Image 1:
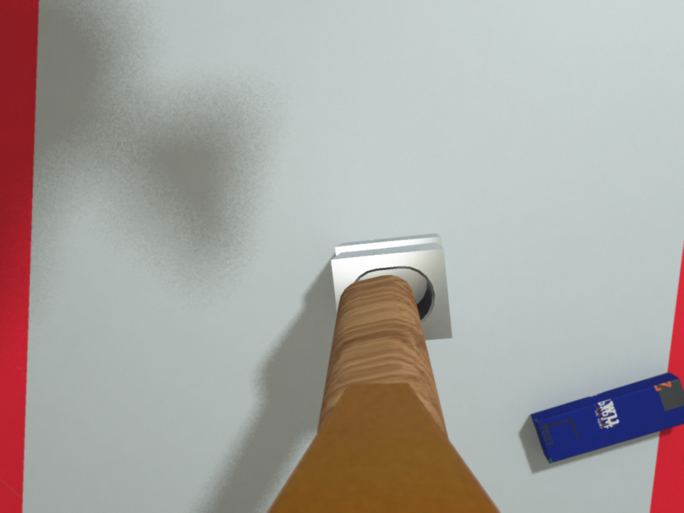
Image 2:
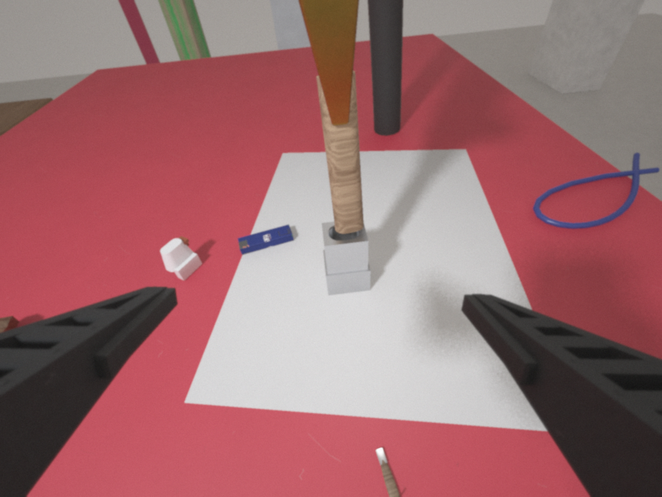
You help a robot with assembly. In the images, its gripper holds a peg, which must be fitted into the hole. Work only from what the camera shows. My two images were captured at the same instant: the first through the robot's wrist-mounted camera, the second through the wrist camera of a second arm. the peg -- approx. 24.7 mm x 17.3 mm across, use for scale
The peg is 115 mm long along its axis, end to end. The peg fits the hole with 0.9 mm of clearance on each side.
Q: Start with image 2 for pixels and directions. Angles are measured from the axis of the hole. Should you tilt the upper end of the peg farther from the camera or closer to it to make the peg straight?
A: closer
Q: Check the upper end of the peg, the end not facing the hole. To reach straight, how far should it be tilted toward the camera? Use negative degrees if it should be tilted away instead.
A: 9°
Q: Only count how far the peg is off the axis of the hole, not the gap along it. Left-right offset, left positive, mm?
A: -4.7 mm
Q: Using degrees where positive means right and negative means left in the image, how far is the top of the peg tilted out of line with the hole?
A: -2°
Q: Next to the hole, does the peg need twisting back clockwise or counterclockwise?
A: clockwise
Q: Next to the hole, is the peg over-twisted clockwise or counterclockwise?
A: counterclockwise
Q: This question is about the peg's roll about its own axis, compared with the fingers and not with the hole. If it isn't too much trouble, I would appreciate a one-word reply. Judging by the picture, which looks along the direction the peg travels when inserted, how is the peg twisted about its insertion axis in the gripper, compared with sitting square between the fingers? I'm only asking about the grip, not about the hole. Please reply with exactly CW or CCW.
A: CCW
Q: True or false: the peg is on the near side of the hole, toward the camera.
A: False
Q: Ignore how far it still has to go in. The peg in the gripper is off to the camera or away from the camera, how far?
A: Away from the camera, 0.8 mm.
